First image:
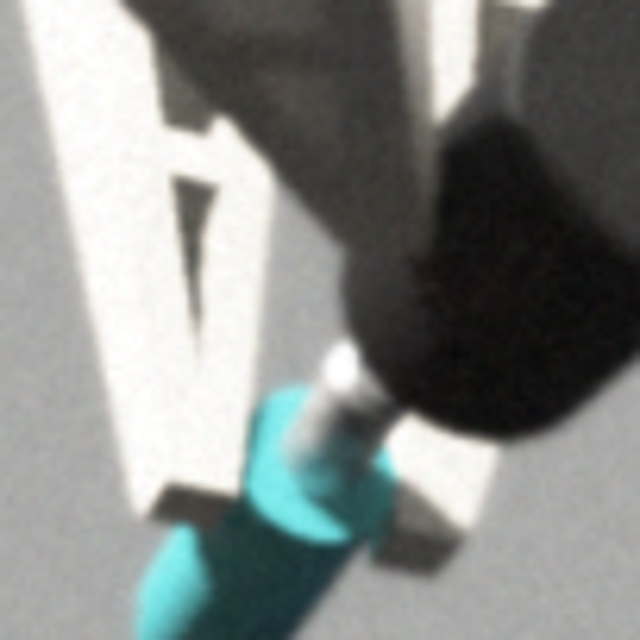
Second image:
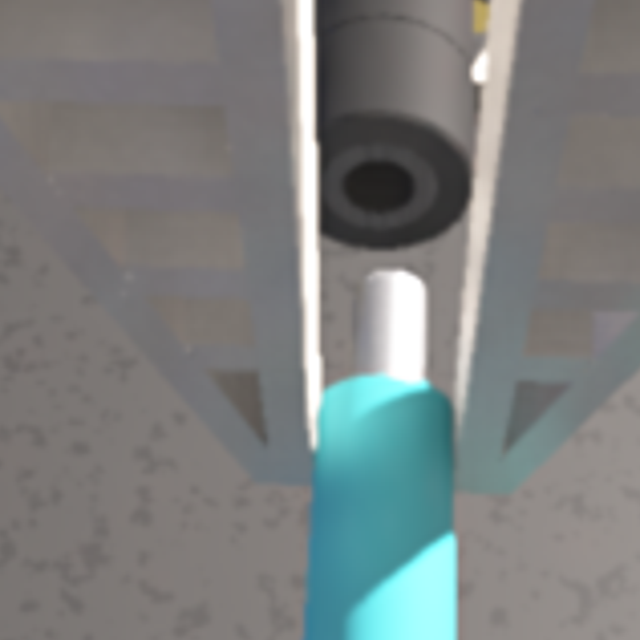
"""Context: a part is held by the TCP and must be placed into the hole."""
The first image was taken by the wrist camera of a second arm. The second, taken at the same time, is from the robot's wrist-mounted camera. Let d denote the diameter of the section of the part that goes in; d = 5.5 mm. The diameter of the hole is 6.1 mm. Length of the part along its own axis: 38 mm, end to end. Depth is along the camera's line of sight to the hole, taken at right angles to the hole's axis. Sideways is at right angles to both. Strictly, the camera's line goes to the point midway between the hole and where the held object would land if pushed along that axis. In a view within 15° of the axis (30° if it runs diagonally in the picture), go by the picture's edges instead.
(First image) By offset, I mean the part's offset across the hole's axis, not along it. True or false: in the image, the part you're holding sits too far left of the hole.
True
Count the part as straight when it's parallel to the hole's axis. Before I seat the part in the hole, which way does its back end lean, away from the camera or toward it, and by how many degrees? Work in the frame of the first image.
Toward the camera, by 8 degrees.
